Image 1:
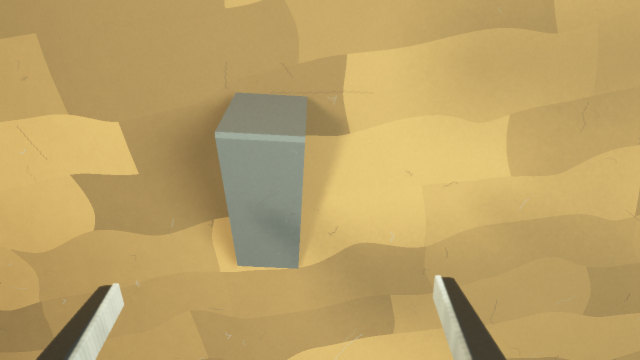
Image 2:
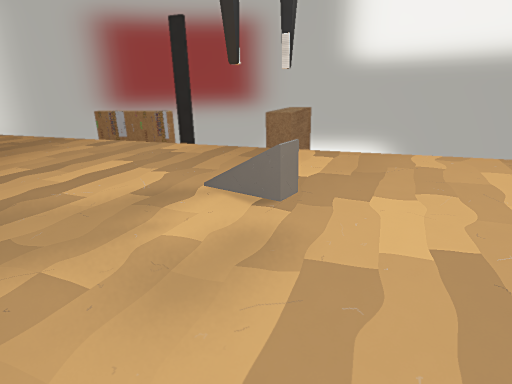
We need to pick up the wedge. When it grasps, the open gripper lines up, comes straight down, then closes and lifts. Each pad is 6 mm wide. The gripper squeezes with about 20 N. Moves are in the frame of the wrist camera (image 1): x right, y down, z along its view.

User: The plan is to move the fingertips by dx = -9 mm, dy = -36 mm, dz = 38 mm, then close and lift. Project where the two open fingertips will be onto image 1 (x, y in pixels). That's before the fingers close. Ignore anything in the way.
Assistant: (145, 143) and (375, 137)

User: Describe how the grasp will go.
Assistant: The fingers miss it, and close on air.
